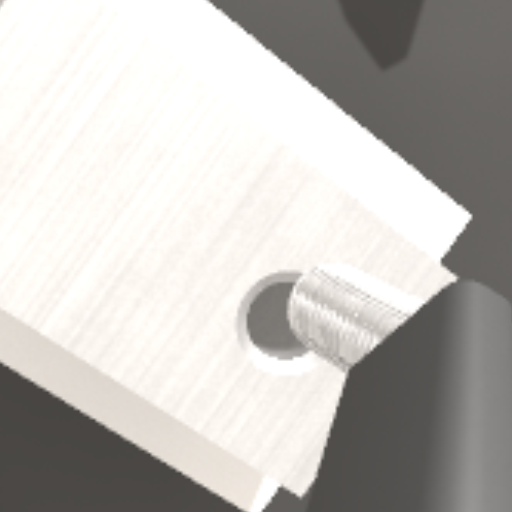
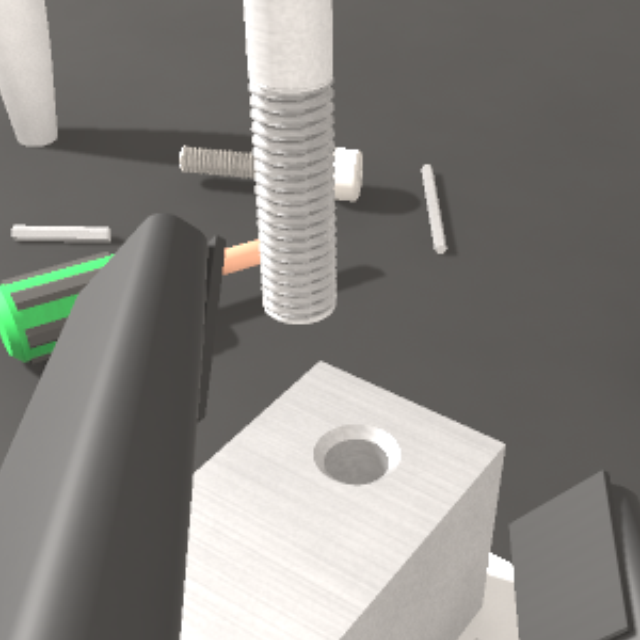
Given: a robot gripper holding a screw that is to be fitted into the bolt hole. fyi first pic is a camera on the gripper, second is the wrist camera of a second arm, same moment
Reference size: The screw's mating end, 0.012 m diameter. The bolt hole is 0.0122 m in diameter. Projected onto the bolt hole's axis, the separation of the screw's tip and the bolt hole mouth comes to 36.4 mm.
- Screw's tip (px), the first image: [330, 307]
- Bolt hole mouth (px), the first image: [288, 323]
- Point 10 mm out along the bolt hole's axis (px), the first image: [304, 337]
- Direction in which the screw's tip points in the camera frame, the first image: [-0.45, -0.29, 0.85]
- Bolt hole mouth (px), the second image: [356, 453]
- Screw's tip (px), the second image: [299, 305]
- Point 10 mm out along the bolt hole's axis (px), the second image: [357, 413]
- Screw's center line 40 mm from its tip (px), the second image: [290, 55]
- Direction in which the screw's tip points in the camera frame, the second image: [-0.02, 0.75, 0.66]
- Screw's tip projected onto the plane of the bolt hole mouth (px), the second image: [305, 466]
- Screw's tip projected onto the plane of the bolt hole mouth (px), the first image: [268, 262]
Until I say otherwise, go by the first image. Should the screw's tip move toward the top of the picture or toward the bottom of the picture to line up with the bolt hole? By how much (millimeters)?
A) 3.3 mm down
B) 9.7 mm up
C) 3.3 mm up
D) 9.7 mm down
D
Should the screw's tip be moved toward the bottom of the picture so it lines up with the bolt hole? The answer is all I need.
Yes
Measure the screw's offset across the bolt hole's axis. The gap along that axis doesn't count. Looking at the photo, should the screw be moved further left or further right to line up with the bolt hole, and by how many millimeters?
Further right, 2.6 mm
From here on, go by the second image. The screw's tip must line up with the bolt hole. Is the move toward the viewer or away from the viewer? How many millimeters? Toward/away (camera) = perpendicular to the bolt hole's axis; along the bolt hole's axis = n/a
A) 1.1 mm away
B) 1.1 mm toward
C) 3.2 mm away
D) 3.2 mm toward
C
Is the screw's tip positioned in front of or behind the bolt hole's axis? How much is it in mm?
In front, 3.2 mm
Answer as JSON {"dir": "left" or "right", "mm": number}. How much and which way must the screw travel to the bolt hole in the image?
{"dir": "right", "mm": 9.5}
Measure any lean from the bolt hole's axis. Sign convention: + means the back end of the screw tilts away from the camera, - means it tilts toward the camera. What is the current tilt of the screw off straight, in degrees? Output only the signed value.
+4
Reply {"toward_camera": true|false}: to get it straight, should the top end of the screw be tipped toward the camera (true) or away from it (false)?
{"toward_camera": true}
